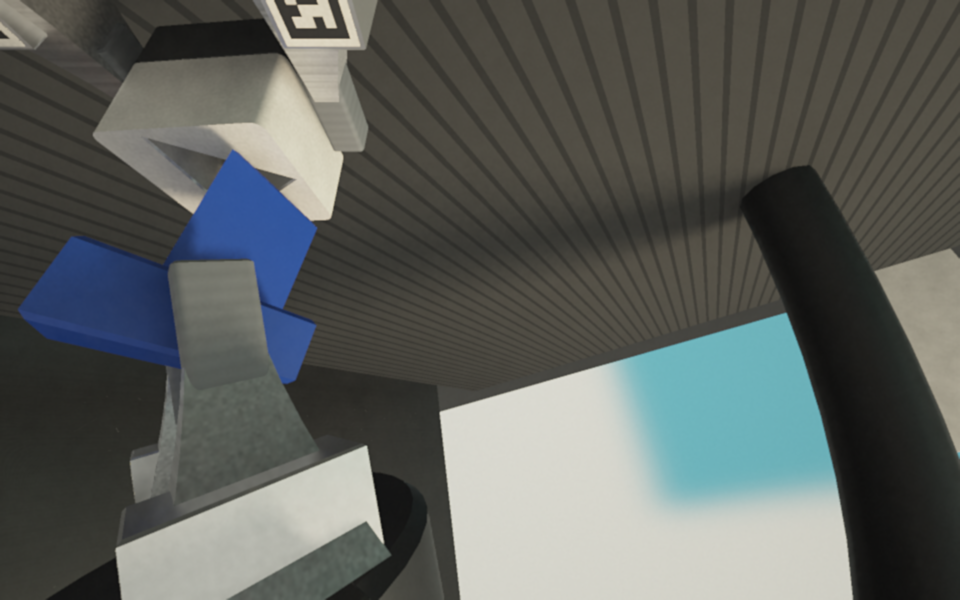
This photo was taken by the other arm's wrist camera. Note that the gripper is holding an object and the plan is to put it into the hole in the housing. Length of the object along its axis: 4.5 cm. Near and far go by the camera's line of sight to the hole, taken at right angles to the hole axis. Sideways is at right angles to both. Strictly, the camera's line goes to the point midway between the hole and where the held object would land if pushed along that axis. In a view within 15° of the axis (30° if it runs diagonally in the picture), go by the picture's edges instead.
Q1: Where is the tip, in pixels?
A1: (256, 190)
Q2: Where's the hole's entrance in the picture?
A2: (229, 182)
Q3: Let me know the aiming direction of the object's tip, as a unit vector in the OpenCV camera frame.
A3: [0.17, -0.90, 0.39]
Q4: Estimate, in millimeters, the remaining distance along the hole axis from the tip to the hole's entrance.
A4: 2.6 mm
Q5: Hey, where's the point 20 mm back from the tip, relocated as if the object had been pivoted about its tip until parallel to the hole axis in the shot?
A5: (234, 257)
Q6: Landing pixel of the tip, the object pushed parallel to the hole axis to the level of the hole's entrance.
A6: (258, 182)
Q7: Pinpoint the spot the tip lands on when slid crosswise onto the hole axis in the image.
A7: (226, 190)
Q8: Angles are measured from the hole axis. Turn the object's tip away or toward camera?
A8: away
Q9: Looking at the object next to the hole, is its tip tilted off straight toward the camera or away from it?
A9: Its tip is tilted off toward the camera.
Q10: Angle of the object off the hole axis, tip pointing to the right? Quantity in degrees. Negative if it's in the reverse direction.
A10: 7
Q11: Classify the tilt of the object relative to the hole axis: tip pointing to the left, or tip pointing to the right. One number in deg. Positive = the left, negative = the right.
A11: -7
